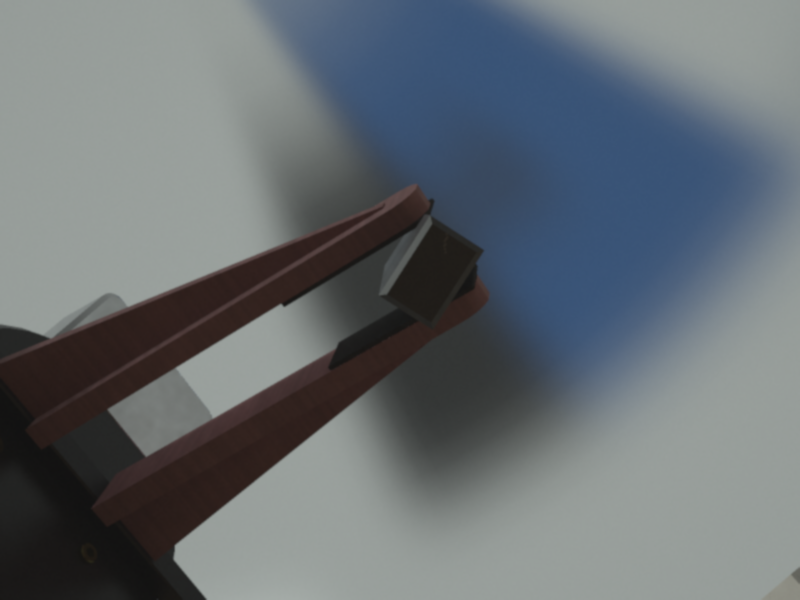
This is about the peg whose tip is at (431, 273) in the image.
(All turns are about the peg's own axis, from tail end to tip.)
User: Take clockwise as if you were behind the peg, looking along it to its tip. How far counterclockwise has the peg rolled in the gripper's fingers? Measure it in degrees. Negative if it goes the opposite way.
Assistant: -23.2
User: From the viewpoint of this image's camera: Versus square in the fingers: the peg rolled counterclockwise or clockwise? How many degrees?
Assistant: 23.2° counterclockwise
